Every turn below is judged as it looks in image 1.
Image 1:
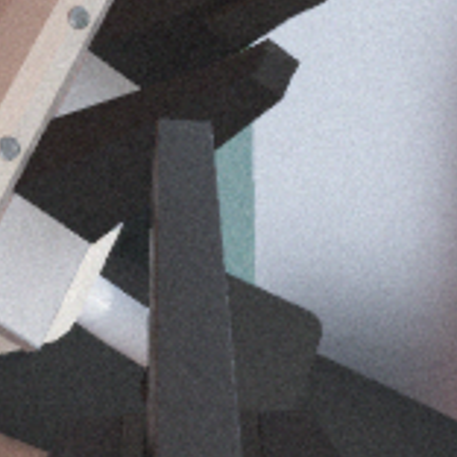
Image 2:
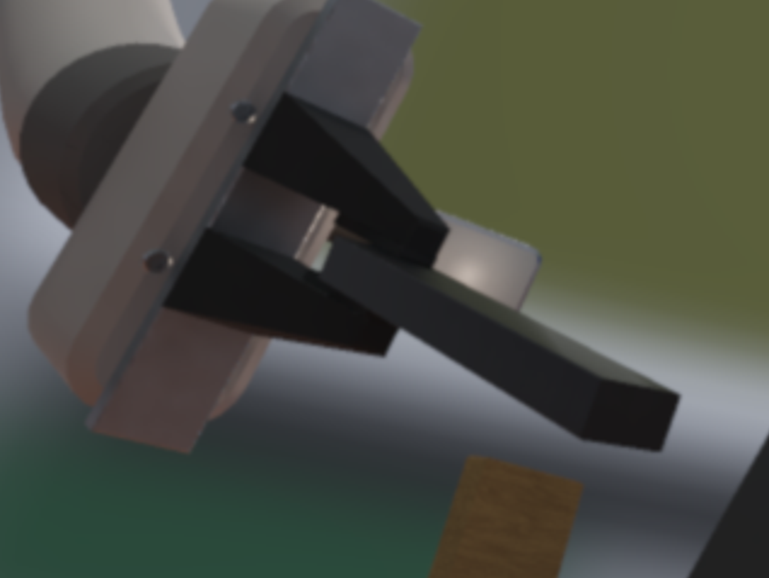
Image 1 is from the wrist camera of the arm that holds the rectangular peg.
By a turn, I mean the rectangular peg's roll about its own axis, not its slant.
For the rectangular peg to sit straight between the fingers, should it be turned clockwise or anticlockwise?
Anticlockwise
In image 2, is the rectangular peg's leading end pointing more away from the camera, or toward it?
Toward
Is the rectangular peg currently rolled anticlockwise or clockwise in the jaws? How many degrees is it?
6° clockwise
